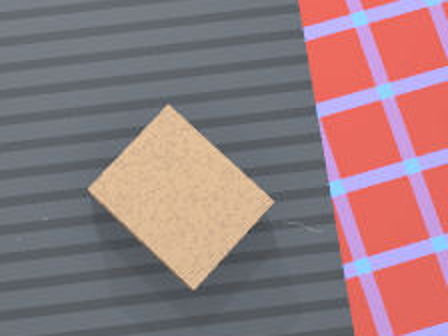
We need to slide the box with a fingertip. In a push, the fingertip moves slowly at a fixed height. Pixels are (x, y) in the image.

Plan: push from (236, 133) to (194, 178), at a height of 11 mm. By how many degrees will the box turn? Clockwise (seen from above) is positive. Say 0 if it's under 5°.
0
